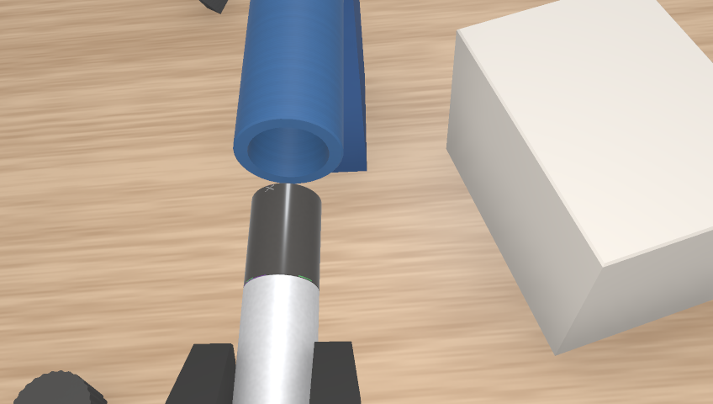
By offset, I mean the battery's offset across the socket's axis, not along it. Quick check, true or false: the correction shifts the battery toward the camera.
True
